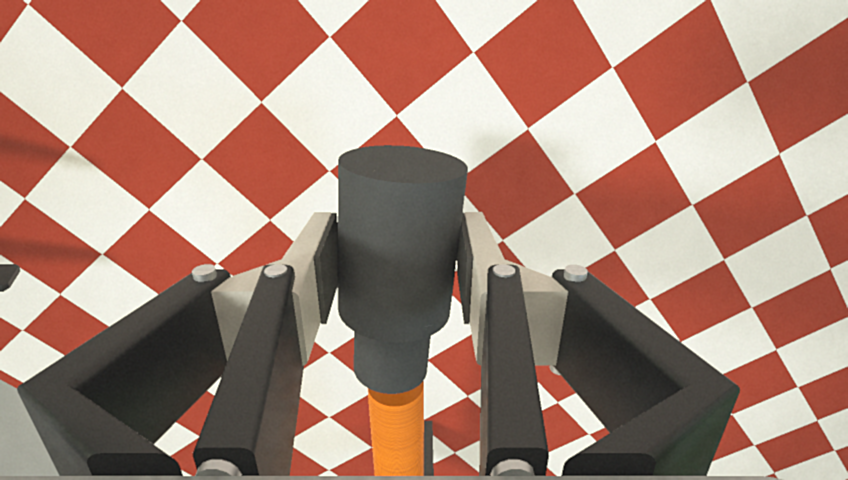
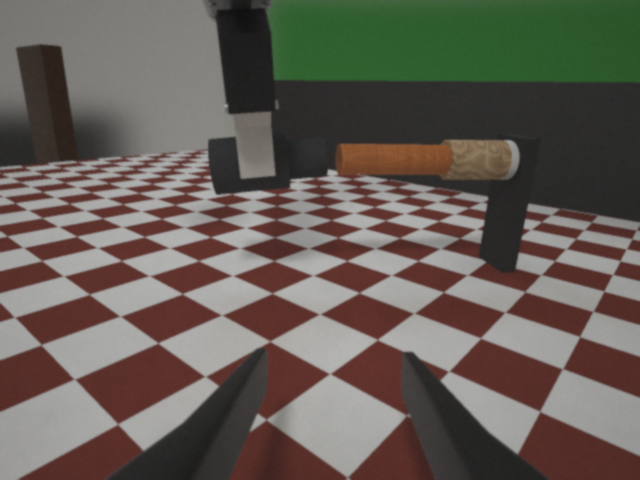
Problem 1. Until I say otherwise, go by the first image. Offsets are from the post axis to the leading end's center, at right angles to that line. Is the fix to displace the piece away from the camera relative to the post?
Yes
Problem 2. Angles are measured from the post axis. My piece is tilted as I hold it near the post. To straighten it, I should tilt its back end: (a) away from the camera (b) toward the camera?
b
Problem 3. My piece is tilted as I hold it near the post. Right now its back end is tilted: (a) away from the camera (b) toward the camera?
a
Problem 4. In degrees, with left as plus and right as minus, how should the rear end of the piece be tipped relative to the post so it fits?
+4.8°
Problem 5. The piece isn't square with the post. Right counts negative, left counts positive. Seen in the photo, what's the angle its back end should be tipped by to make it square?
4.8°
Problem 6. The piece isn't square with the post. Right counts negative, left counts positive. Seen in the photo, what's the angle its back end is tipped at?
-4.8°
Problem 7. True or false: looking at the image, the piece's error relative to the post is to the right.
False
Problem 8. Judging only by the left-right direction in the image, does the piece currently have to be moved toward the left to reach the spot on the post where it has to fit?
No
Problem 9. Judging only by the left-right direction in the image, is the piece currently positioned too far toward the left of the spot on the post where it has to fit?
Yes
